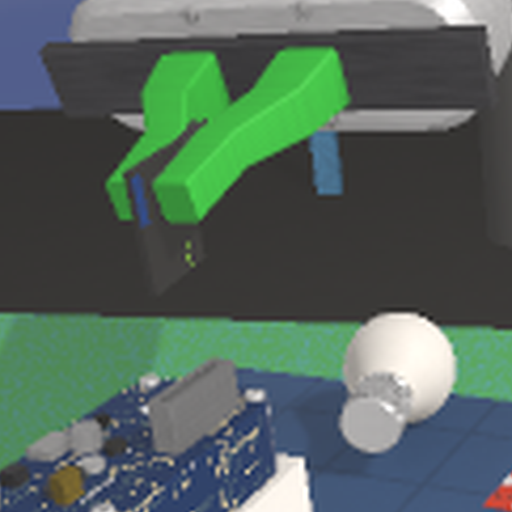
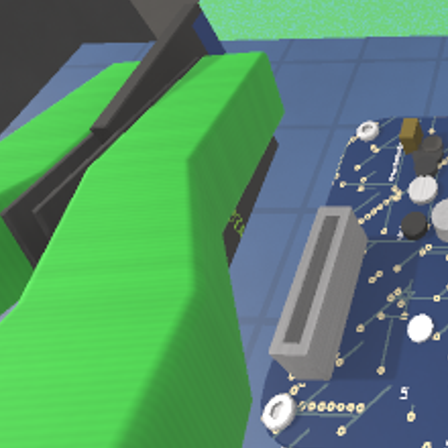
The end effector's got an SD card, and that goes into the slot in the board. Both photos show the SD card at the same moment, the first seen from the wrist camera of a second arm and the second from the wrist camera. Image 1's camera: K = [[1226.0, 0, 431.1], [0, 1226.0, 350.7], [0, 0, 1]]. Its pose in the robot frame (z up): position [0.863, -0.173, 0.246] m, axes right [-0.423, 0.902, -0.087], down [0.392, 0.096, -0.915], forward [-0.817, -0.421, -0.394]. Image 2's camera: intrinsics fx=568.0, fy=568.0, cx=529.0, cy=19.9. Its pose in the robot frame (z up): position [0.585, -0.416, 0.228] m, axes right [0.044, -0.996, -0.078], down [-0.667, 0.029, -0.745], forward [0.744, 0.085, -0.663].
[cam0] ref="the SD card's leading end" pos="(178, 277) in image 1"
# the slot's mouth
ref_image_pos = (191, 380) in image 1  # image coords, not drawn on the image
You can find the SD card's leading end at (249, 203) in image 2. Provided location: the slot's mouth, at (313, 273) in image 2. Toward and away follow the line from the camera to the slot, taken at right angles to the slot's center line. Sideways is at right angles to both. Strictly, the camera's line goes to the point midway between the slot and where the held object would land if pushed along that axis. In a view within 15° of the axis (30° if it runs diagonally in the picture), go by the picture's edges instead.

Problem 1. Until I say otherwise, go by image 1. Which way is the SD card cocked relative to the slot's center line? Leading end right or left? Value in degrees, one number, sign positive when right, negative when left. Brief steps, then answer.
Leading end at (178, 277)
30 mm back along its center line: (154, 163)
If it were straight, that would be at (157, 160)
The difference has a component of 2.6 px left
At about 4.24 px/mm, that's 2.6 / 4.24 = 0.6 mm
Its top leans asin(0.6 / 30) = 1° that way, so its leading end points right
Answer: 1
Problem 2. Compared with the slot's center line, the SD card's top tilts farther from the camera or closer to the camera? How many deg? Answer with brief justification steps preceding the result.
If it were straight, the SD card would be seen about 72° from end-on
It's seen about 68° from end-on
Its top leans 72 - 68 = 4° closer to the camera, so its leading end points farther from the camera
Answer: closer, 4°
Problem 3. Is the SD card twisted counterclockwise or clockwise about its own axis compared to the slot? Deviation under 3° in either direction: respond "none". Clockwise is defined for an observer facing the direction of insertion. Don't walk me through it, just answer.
counterclockwise
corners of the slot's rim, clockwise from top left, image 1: (157, 400), (213, 361), (223, 362), (167, 402)
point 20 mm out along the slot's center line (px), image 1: (178, 309)
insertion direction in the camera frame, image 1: [0.09, 0.92, 0.39]
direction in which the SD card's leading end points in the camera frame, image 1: [0.09, 0.88, 0.46]
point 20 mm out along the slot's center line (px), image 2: (275, 221)
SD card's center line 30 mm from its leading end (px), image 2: (157, 68)
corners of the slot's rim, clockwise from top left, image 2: (325, 215), (339, 215), (299, 342), (282, 342)
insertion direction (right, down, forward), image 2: [0.08, 0.74, 0.66]
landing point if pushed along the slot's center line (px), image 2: (308, 279)
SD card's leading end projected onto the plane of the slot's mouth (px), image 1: (196, 379)
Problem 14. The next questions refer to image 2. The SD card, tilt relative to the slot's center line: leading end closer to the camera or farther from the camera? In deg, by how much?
closer, 4°
